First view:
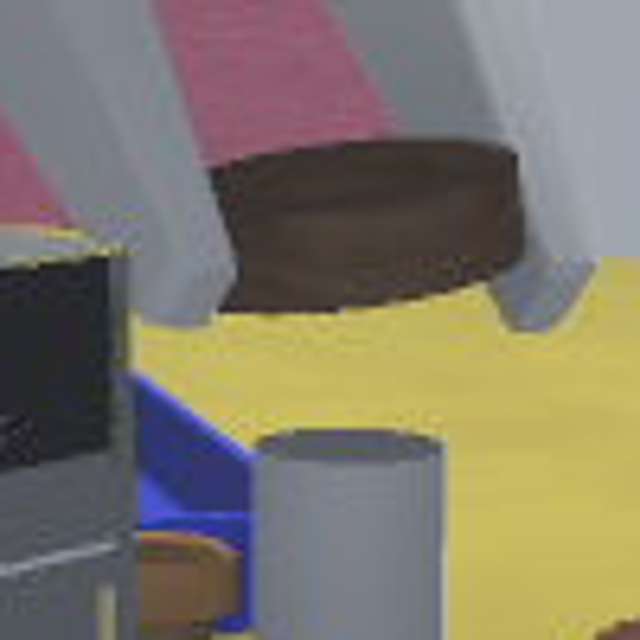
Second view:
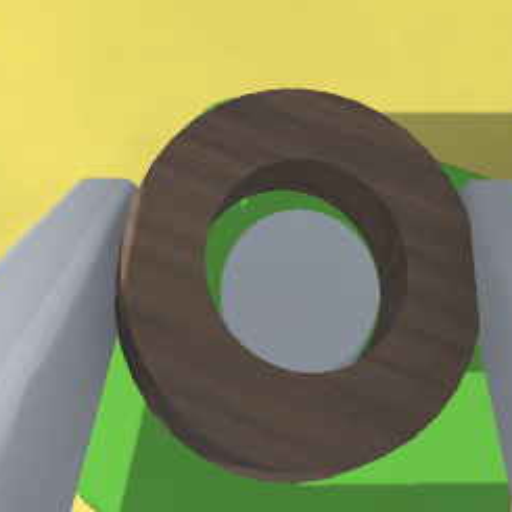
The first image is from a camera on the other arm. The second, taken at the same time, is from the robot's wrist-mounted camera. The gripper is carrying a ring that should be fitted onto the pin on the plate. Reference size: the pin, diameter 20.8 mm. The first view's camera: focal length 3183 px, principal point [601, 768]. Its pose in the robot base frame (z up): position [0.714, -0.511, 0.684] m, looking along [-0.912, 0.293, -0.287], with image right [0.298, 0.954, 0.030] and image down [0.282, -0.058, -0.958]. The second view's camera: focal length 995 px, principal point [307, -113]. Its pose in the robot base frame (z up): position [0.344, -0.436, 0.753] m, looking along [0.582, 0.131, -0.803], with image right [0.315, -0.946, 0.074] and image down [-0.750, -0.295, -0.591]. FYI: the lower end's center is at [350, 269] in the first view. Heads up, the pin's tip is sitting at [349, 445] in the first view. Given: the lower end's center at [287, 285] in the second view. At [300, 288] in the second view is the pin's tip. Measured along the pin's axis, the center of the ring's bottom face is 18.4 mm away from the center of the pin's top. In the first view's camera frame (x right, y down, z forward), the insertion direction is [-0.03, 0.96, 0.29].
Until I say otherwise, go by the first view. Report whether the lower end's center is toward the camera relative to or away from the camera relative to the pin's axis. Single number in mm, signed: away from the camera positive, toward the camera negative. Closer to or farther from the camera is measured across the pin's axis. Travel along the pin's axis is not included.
5.2
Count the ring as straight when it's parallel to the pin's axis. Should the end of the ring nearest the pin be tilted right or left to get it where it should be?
left
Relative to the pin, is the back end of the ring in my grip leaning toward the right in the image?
No
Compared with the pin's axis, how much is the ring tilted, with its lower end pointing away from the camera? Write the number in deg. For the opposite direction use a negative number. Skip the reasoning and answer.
5
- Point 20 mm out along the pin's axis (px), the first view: [350, 261]
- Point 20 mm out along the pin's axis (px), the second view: [312, 242]
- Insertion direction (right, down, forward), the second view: [-0.07, 0.59, 0.80]
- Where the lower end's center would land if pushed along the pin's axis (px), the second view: [279, 323]
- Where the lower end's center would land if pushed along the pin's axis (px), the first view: [349, 436]
